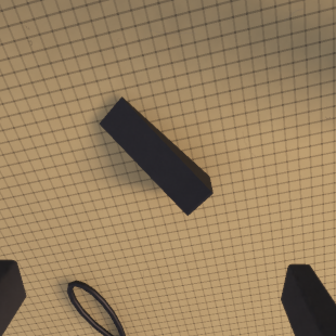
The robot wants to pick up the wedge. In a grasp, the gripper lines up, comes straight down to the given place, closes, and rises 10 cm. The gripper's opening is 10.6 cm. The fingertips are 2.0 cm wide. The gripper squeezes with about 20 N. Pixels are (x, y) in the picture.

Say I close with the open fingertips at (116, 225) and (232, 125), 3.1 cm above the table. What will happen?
The fingers miss it, and close on air.
